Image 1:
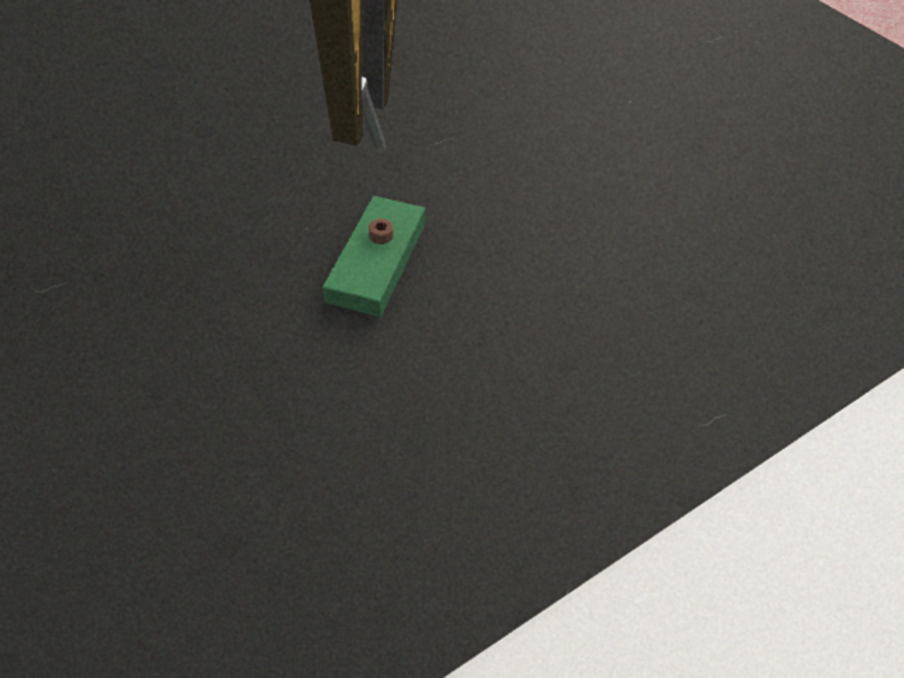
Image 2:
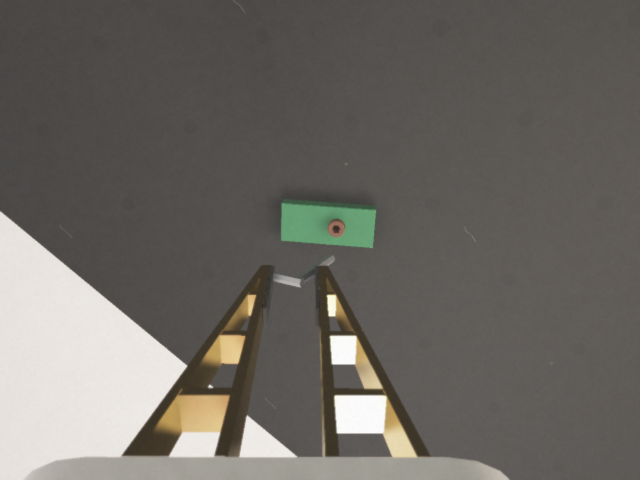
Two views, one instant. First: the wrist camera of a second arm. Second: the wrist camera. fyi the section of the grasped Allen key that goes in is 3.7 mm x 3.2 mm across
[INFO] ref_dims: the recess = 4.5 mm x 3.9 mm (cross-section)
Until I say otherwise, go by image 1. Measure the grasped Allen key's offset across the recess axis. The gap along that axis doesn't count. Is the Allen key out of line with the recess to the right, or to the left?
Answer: right
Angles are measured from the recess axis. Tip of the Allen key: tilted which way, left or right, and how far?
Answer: 9.3° to the right
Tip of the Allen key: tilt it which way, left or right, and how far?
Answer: 9.3° to the left
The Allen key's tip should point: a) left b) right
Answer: a
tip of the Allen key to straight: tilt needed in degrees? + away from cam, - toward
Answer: -18.0°
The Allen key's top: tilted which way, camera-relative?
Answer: Toward the camera.
